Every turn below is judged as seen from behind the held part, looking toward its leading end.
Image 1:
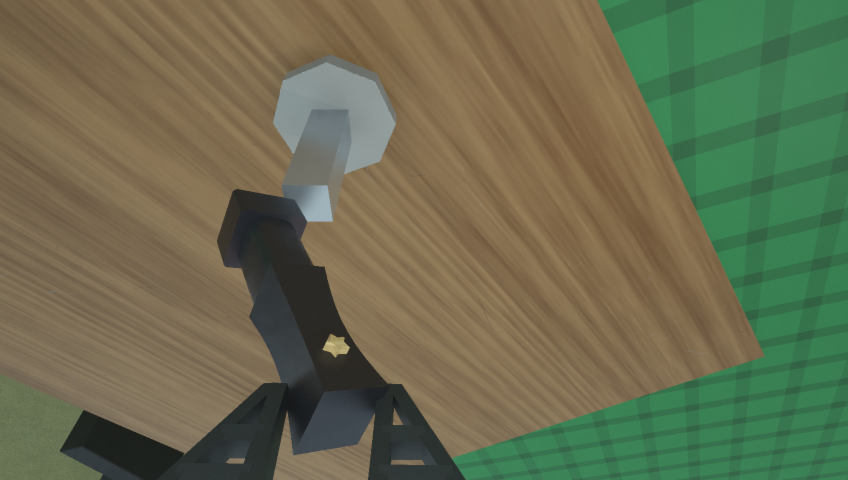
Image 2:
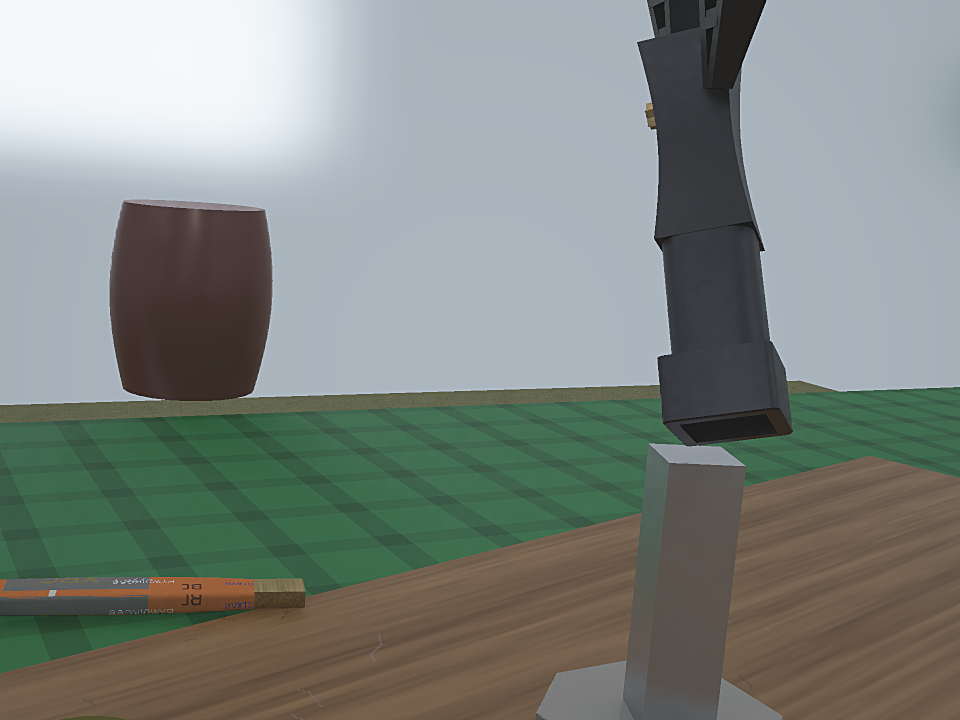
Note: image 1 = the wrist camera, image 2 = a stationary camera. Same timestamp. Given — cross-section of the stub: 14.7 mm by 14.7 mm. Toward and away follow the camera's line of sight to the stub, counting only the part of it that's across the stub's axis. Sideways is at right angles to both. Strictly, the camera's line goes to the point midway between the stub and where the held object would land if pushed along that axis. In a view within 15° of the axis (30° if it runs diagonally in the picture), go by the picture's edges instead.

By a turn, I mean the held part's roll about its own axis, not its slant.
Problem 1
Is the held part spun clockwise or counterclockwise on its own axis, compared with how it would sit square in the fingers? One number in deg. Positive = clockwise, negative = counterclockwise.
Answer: 28
